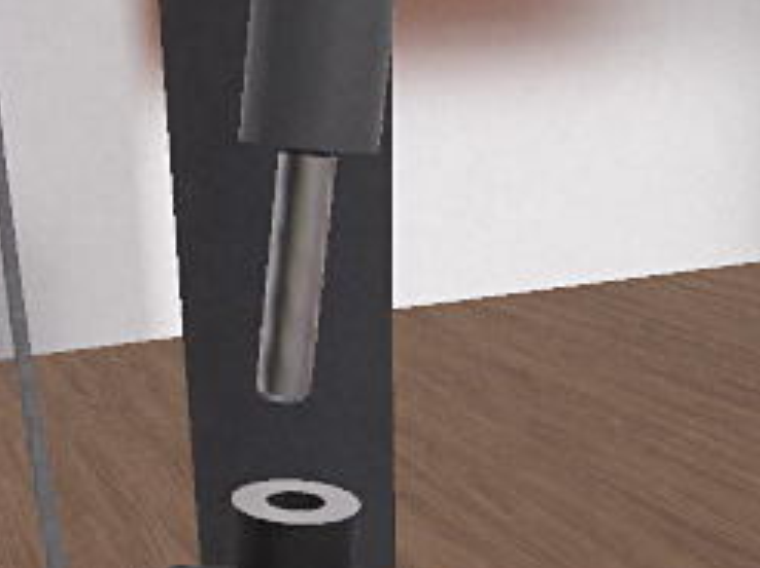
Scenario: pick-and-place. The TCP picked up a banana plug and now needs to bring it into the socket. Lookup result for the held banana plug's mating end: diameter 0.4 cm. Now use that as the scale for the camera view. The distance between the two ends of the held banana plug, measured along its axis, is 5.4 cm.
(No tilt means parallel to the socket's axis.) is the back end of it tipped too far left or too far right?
right
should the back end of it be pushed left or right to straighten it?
left
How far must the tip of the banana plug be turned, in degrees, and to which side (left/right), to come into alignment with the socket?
3 degrees, right
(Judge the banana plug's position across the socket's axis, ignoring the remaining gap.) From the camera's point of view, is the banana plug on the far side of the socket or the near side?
The near side
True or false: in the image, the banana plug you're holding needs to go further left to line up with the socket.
False
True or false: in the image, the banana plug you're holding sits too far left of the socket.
True
